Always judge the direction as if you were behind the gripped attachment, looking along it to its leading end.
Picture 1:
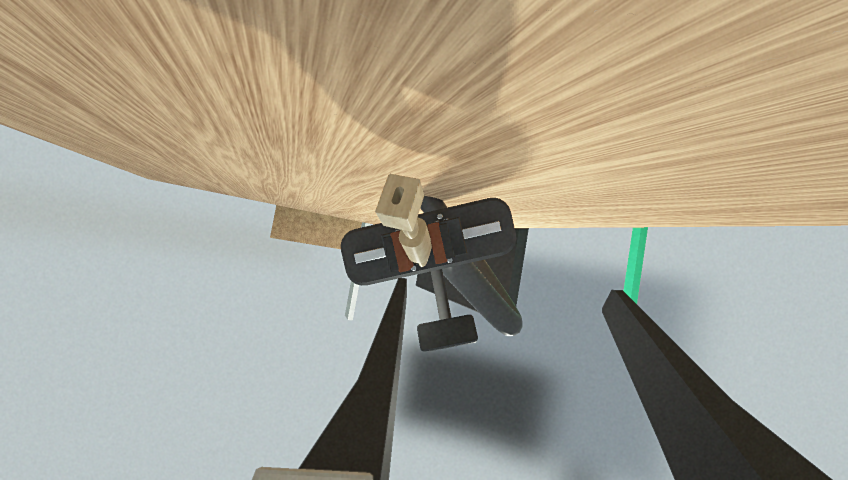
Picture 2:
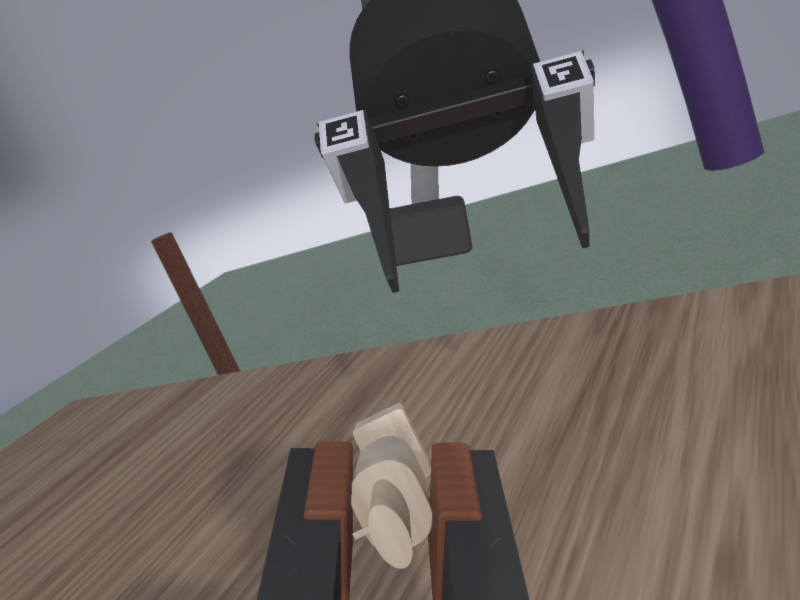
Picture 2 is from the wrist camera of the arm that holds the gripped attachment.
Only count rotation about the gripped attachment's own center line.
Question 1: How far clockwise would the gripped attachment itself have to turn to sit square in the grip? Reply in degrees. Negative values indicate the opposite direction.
27

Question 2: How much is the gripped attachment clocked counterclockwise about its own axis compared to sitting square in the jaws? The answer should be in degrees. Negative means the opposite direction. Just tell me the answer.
27
